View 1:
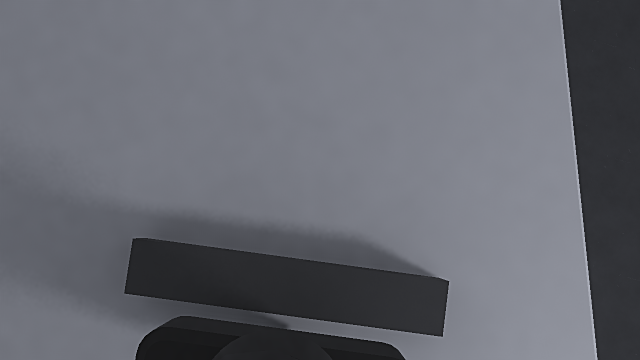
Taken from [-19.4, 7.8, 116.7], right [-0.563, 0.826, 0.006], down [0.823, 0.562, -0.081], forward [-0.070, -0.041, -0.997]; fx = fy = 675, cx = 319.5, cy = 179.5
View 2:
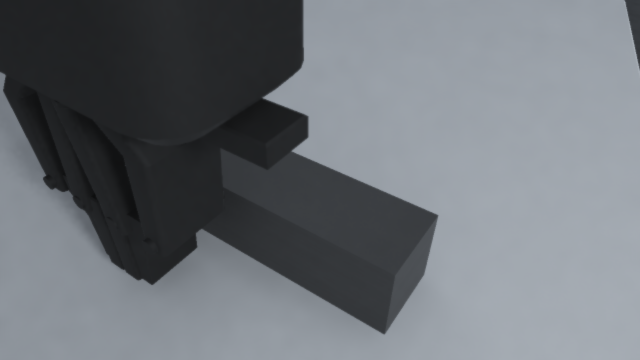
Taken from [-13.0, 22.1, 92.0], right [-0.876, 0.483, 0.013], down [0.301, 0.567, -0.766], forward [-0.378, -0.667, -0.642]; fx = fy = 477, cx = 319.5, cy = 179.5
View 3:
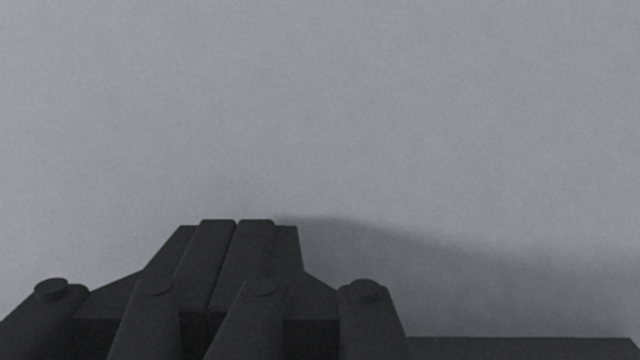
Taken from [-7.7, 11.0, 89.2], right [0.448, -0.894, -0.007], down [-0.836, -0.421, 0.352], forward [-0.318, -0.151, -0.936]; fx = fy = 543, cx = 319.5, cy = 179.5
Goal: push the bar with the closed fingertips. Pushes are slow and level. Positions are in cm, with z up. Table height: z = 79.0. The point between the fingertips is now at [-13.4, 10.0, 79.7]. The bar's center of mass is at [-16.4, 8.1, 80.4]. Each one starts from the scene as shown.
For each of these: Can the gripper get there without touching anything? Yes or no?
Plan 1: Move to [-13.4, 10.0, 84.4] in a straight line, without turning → Yes
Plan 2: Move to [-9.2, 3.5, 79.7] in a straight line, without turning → Yes
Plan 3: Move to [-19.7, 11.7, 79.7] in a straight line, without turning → No
